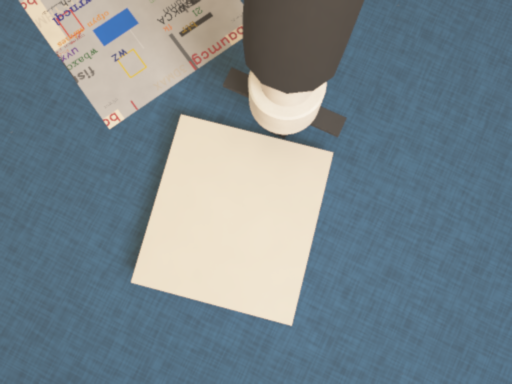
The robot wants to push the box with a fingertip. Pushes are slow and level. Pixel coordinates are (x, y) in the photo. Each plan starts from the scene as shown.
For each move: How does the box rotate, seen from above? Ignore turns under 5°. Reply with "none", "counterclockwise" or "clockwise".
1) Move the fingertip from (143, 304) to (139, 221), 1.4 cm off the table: clockwise
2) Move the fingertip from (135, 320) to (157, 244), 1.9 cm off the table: clockwise
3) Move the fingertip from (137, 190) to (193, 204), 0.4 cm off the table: none
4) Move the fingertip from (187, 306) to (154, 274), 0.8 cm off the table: clockwise
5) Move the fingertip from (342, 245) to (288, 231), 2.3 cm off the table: none
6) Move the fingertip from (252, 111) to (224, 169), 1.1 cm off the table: counterclockwise
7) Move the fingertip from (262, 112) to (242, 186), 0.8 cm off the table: none
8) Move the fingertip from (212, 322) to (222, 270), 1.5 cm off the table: none
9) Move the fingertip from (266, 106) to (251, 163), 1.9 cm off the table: none
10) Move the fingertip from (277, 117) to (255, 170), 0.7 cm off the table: none
